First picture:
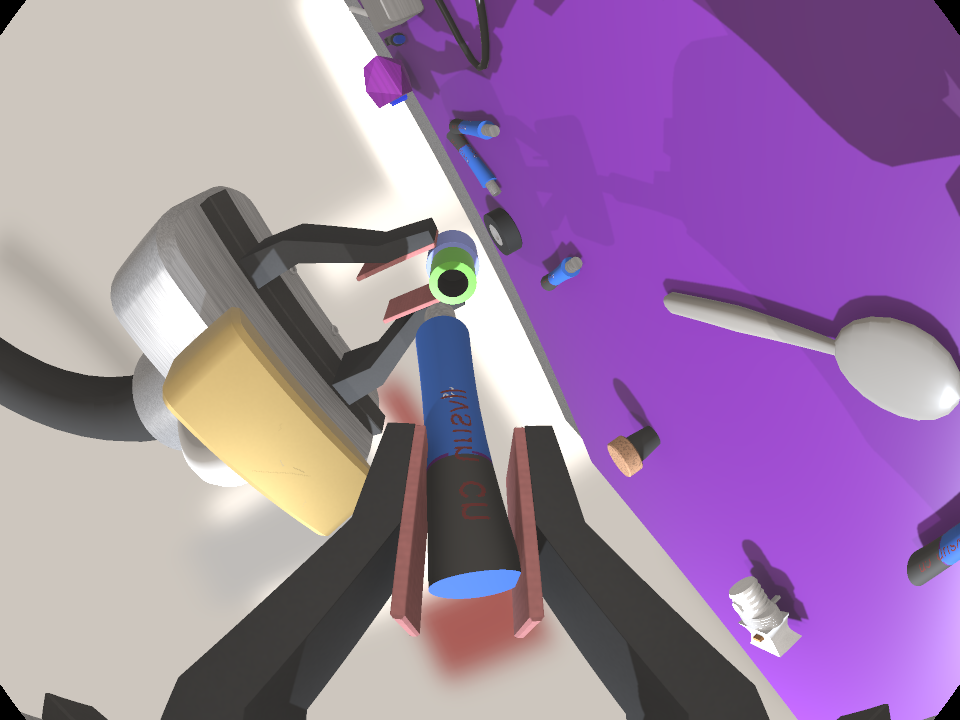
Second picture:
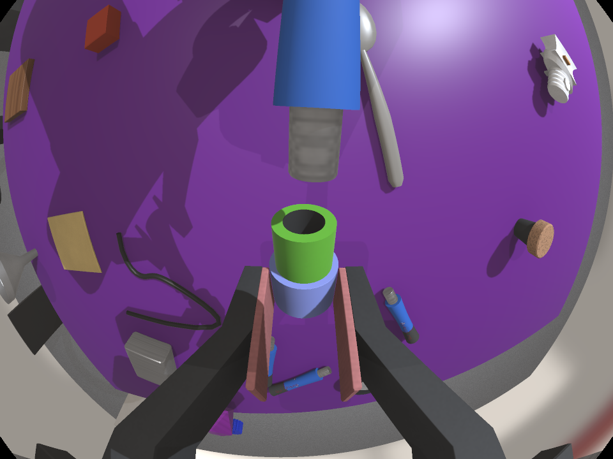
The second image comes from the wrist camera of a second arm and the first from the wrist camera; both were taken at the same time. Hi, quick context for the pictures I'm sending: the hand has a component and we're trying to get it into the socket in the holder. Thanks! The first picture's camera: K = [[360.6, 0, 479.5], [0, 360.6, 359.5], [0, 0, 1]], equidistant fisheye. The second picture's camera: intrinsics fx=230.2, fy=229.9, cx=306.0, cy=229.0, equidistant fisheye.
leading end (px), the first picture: (439, 315)
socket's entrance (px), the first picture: (452, 283)
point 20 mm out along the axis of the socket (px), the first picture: (453, 321)
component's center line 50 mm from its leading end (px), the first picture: (462, 489)
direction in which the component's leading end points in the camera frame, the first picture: [-0.15, -0.61, 0.78]
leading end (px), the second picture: (312, 173)
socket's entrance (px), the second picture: (303, 220)
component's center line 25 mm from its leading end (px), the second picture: (320, 14)
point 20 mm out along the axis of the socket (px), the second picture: (304, 120)
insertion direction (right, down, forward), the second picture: [-0.01, 0.79, 0.61]
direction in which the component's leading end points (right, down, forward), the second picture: [-0.04, 0.84, 0.55]
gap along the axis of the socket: 12.2 mm
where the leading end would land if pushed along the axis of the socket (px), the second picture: (311, 234)
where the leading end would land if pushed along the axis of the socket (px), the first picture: (440, 293)
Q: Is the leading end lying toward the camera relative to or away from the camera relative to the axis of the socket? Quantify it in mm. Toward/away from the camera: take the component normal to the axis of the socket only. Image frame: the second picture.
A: toward, 4.2 mm
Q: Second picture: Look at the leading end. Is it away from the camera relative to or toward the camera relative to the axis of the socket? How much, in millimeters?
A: toward, 4.2 mm
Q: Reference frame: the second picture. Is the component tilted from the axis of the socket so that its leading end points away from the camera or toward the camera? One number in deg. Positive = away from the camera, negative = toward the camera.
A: -4
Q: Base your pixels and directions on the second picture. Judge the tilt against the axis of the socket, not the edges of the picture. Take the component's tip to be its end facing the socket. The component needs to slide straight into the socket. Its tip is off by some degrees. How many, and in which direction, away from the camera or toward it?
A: 4 degrees, toward the camera.
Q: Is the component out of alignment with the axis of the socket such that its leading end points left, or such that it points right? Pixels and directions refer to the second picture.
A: left
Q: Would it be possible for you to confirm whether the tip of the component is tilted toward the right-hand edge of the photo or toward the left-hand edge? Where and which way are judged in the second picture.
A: It is tilted toward the left-hand edge.
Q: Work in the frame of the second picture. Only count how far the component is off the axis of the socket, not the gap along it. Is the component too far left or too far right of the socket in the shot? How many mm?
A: Right, 1.4 mm
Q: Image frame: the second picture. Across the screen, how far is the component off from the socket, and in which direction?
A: 1.4 mm to the right
